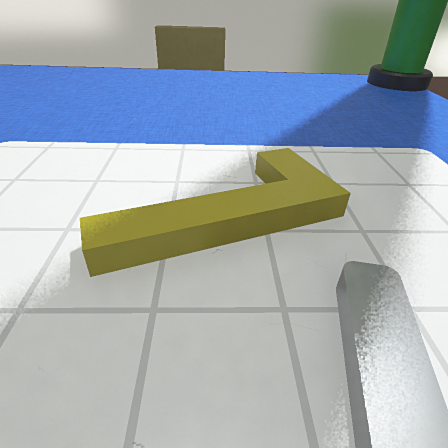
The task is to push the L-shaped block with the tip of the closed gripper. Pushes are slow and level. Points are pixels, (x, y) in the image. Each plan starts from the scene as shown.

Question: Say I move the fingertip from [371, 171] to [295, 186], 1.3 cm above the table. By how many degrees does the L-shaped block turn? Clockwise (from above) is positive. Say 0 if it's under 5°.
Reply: 0

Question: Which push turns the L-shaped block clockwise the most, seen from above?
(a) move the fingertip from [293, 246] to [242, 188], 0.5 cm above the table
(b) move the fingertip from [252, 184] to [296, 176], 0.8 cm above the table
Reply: (b)
